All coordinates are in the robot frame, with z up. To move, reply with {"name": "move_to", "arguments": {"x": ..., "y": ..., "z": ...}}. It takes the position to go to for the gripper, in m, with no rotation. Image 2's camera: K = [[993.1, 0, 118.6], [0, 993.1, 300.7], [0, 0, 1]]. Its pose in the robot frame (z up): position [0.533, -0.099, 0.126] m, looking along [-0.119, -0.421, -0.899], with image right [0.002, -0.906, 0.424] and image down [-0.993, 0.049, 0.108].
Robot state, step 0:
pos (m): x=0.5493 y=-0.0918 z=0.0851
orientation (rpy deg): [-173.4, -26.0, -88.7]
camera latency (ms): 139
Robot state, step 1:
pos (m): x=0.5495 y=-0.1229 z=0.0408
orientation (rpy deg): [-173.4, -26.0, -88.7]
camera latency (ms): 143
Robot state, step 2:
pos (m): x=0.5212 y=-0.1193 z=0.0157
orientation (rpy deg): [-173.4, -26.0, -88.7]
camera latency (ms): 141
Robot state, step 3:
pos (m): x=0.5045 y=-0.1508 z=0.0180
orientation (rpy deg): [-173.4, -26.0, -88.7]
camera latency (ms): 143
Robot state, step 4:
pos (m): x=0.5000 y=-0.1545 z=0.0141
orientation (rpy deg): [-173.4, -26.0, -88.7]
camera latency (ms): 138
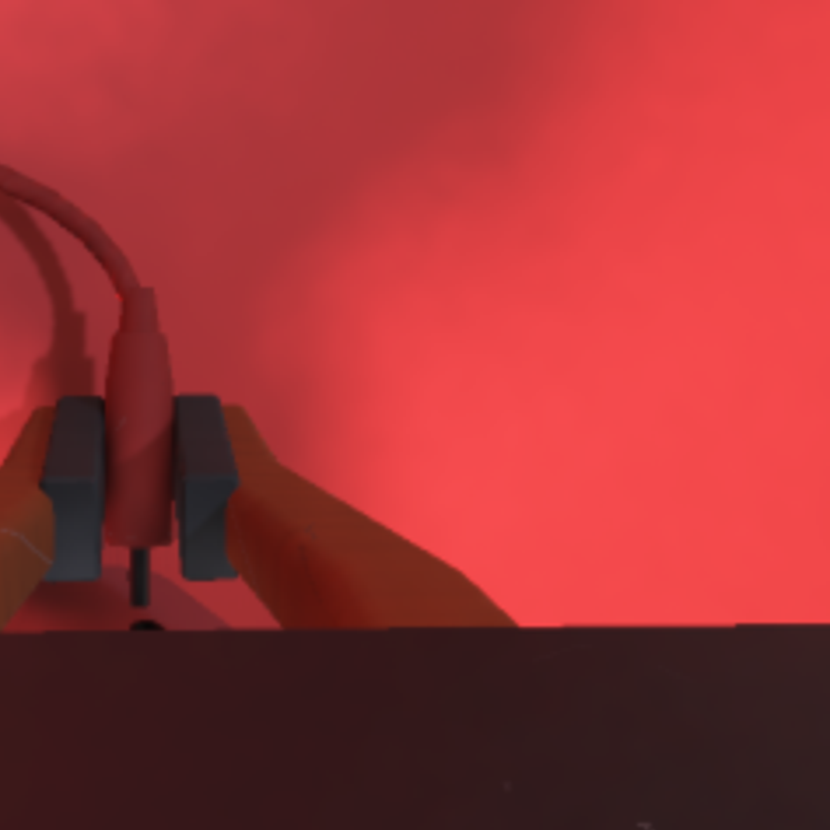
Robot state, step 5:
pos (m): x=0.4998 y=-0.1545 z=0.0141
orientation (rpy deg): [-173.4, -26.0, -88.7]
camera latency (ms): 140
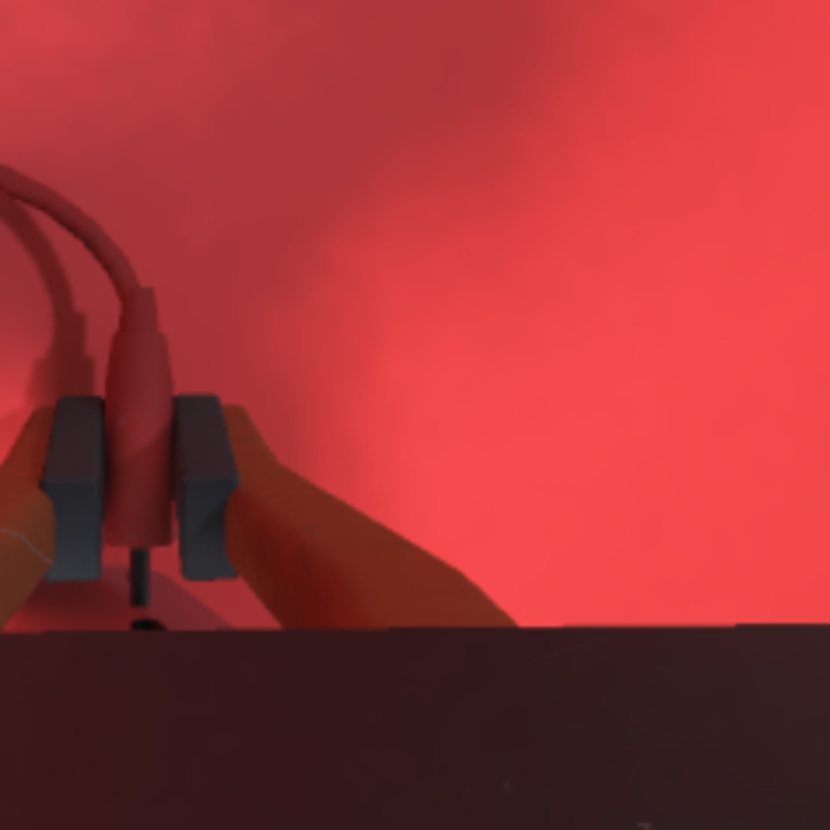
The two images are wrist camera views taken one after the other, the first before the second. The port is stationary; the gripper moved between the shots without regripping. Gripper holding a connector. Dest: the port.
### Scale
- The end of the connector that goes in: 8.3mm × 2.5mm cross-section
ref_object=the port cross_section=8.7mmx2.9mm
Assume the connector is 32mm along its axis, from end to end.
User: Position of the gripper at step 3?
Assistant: x=0.5045 y=-0.1508 z=0.0180
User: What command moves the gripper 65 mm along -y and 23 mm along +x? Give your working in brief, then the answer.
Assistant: Now at x=0.4998 y=-0.1545 z=0.0141
Move by x=0.0230 y=-0.0650 z=0.0000
x: 0.4998 + 0.0230 = 0.5228
y: -0.1545 - 0.0650 = -0.2195
z: 0.0141 + 0.0000 = 0.0141
So: {"name": "move_to", "arguments": {"x": 0.5228, "y": -0.2195, "z": 0.0141}}
